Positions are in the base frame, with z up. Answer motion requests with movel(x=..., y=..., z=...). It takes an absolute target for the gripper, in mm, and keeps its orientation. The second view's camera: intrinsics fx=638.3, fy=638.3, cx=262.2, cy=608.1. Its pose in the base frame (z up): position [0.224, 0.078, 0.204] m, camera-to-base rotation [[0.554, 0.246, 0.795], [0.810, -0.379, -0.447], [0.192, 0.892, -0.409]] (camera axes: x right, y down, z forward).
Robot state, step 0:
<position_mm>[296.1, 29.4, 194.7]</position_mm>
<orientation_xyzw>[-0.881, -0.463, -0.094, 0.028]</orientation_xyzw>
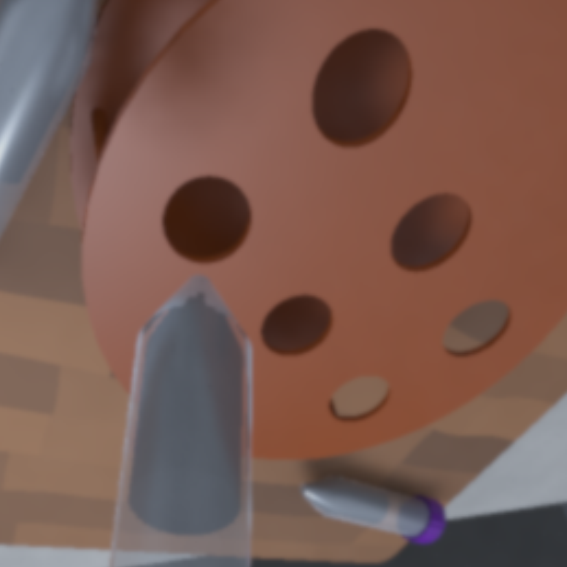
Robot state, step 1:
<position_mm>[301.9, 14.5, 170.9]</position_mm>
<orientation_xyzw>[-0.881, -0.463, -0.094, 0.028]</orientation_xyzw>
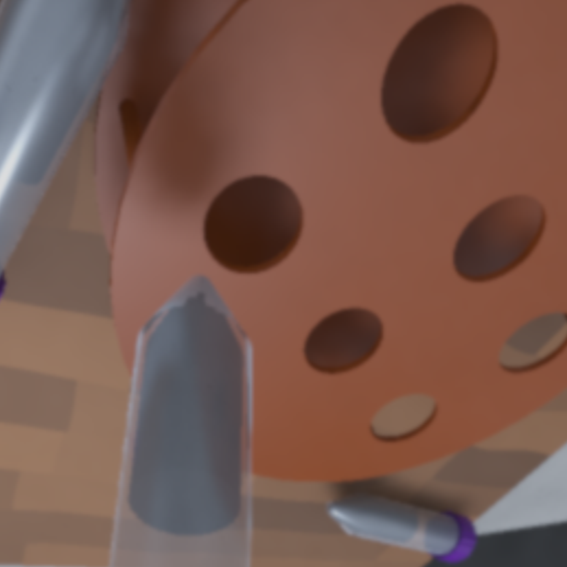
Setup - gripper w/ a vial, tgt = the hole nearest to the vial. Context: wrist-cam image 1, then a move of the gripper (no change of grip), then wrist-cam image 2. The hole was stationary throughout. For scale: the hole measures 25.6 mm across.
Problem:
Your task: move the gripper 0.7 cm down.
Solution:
movel(x=301.9, y=14.5, z=163.9)
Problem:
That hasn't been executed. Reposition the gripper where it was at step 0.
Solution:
movel(x=296.1, y=29.4, z=194.7)
